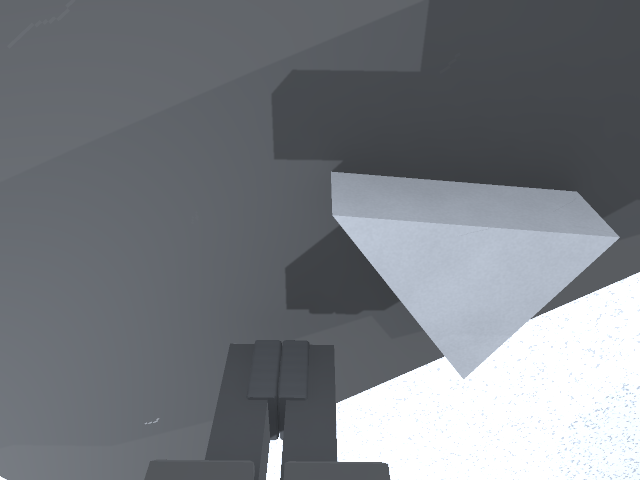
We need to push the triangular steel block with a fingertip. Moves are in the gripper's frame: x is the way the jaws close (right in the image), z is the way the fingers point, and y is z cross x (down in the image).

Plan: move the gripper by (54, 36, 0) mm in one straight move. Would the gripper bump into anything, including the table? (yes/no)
no

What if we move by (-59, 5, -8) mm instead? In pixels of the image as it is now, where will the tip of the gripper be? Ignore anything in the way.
(79, 392)

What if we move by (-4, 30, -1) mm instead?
(273, 428)

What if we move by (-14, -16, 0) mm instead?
(230, 322)
